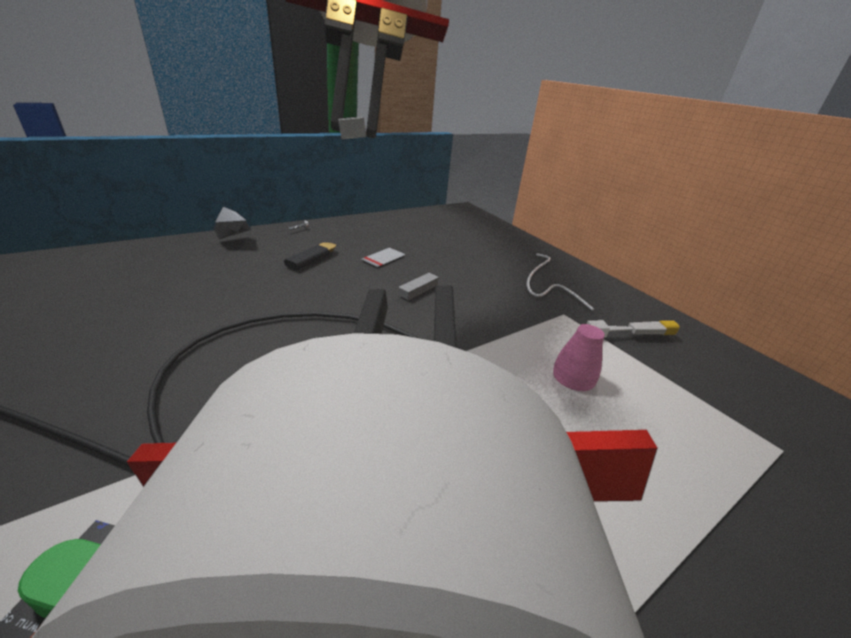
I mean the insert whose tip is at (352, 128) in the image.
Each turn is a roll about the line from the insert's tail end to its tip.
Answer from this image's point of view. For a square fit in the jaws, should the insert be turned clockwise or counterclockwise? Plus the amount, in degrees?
clockwise, 16 deg
